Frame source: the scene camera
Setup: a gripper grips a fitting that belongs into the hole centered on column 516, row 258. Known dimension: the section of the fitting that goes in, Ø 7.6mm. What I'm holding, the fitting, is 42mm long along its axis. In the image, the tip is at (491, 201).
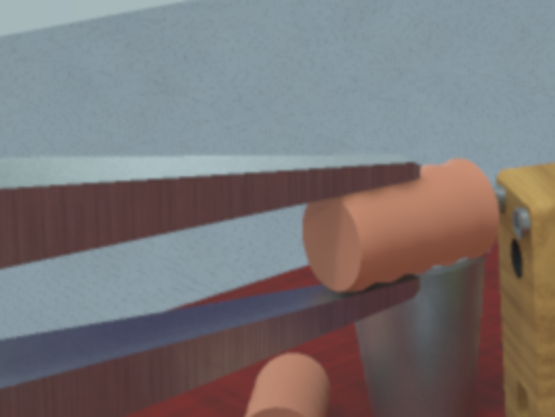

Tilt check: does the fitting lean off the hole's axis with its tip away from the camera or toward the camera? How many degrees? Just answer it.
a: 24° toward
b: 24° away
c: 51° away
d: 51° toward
b
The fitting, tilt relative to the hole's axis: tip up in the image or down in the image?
up
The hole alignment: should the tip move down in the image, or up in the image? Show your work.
Tip at (491, 201), hole at (516, 258)
Gap along the axis ≈ 3.7 mm
Pushed straight in, it lands at (508, 199)
Its miss has a component of 60.2 px up in the image
Scale that way ≈ 4.8 px/mm
Offset = 60.2 / 4.8 = 12.5 mm
Answer: down
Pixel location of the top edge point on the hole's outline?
(513, 238)
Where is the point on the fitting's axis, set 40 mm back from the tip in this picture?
(339, 239)
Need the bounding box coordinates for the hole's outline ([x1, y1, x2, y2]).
[510, 238, 523, 279]
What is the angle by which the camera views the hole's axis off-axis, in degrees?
74°
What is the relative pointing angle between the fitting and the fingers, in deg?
7°
